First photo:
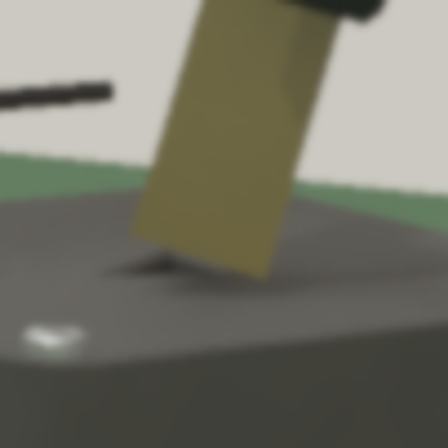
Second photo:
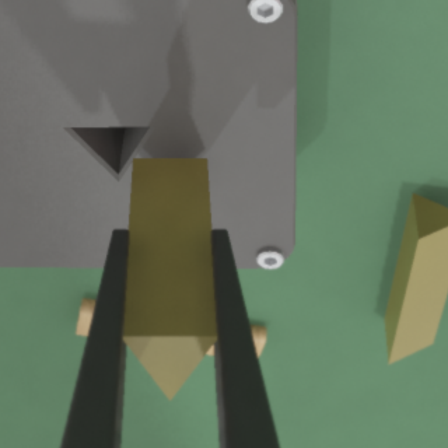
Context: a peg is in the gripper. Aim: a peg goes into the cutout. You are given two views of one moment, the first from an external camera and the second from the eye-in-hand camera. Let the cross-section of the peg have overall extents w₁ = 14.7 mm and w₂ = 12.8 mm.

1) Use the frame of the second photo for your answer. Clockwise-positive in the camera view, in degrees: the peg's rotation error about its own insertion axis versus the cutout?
4°
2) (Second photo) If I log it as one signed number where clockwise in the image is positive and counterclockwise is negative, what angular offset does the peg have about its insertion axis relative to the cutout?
4°
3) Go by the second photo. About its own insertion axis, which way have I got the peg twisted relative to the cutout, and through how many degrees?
Clockwise, through 4 degrees.
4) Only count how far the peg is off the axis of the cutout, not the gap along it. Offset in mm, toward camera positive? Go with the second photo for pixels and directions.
-3 mm
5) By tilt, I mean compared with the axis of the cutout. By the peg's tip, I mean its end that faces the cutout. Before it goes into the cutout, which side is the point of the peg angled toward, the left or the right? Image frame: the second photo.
It's angled toward the left.
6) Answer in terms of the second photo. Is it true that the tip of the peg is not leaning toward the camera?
Yes
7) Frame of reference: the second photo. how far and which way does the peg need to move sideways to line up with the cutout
12 mm left
